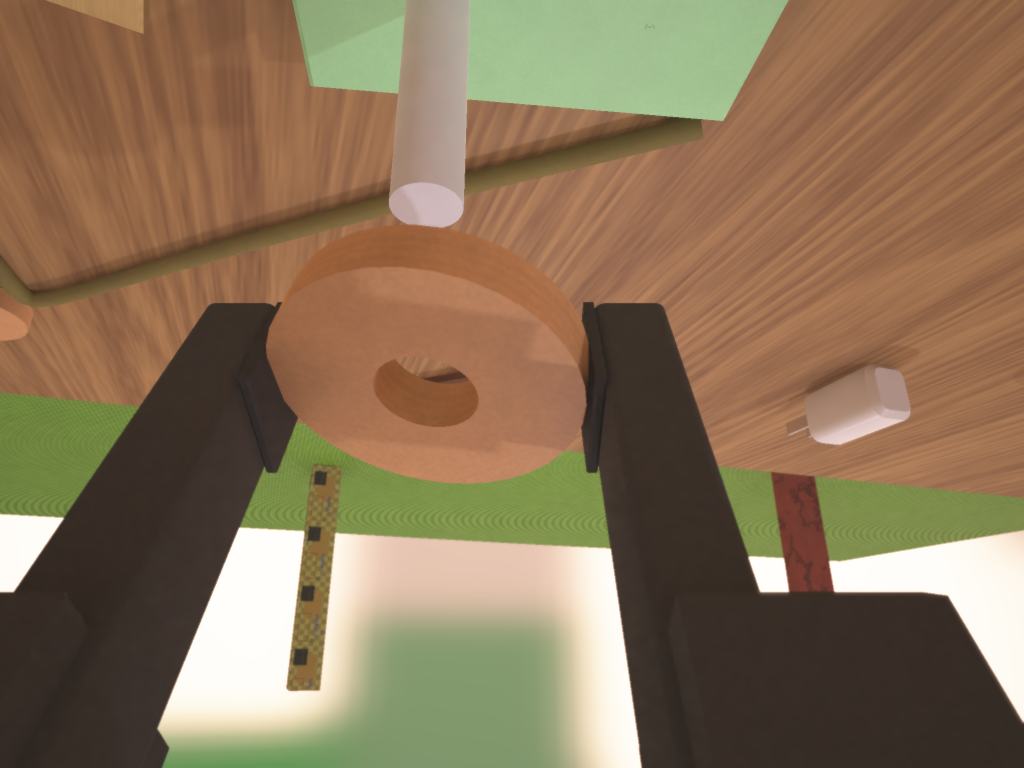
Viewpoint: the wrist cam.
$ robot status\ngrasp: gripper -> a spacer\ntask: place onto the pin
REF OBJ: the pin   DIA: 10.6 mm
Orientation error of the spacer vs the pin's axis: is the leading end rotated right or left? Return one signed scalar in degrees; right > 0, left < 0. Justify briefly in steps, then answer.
Leading end at [438, 350]
10 mm back along its center line: [421, 408]
If it were straight, that would be at [434, 422]
The difference has a component of 14.2 px left
At about 8.19 px/mm, that's 14.2 / 8.19 = 1.7 mm
Its back end leans asin(1.7 / 10) = 10° that way, so its leading end points right
Answer: 10
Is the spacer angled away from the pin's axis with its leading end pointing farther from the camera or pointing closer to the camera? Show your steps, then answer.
If it were straight, the spacer would be seen about 65° from end-on
It's seen about 48° from end-on
Its back end leans 65 - 48 = 17° closer to the camera, so its leading end points farther from the camera
Answer: farther
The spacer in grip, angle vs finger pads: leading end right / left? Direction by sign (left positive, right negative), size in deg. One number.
-7
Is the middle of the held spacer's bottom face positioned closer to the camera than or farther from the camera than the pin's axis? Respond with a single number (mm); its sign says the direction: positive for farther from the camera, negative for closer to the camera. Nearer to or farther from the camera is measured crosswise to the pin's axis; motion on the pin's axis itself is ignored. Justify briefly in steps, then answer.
Leading end at [438, 350], pin at [426, 206]
Gap along the axis ≈ 22.4 mm
Pushed straight on, it lands at [444, 208]
Its miss has a component of 0.3 px farther from the camera
Scale that way ≈ 4.32 px/mm
Offset = 0.3 / 4.32 = 0.1 mm
Answer: 0.1
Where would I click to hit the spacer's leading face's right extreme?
[586, 377]
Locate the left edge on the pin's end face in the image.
[388, 203]
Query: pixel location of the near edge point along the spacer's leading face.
[456, 229]
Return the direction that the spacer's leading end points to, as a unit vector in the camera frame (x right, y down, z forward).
[0.13, -0.74, 0.65]
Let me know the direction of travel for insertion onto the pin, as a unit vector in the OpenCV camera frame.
[0.00, -0.92, 0.38]
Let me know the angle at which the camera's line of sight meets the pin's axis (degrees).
53 deg
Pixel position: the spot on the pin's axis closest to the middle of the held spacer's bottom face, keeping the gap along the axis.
[418, 348]
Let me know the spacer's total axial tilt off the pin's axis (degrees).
20 deg
